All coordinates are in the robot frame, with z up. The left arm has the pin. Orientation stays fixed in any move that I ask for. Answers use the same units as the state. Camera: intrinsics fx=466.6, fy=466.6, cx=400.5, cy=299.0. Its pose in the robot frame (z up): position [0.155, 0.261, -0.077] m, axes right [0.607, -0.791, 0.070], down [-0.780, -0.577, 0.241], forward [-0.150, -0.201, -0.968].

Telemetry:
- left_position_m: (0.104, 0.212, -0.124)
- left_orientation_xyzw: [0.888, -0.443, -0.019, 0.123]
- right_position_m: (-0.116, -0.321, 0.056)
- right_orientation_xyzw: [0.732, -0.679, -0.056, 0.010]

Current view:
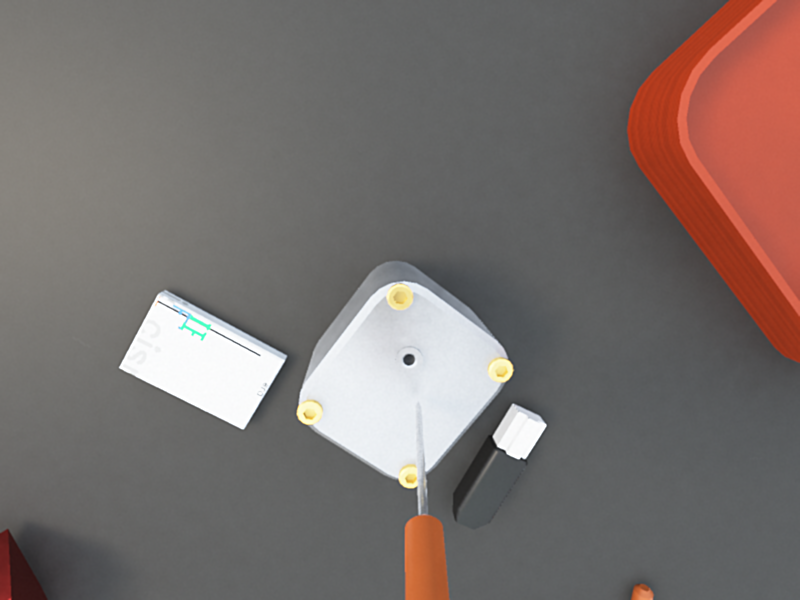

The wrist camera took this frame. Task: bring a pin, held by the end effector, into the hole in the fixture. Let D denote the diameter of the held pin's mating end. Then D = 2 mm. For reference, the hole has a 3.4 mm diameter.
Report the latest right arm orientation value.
[0.732, -0.679, -0.056, 0.010]
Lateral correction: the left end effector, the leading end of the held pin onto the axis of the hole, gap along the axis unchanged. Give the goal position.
(0.112, 0.221, -0.124)
